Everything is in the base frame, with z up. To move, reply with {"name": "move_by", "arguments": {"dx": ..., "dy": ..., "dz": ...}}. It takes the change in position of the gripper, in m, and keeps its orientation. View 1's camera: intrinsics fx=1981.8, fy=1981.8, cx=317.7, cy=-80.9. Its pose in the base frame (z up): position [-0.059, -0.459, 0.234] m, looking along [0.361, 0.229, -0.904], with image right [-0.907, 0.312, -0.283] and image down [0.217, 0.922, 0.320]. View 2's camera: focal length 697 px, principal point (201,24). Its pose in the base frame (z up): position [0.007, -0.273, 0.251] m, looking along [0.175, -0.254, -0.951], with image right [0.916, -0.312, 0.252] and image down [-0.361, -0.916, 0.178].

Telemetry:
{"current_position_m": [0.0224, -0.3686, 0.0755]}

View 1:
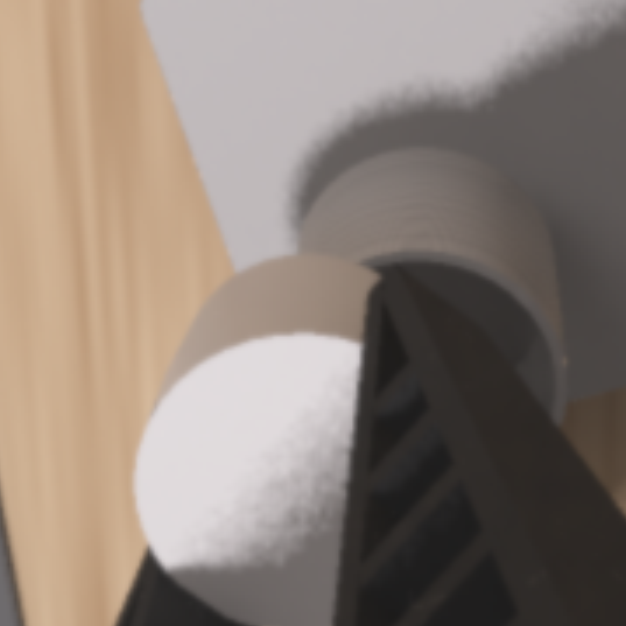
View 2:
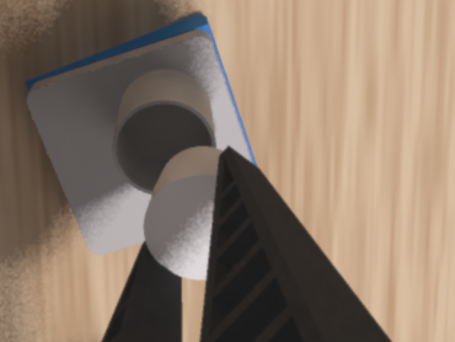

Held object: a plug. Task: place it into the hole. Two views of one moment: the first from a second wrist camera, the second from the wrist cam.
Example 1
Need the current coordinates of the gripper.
[0.0224, -0.3686, 0.0755]

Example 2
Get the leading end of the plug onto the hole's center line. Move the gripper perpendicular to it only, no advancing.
{"name": "move_by", "arguments": {"dx": -0.0085, "dy": 0.0105, "dz": -0.0020}}
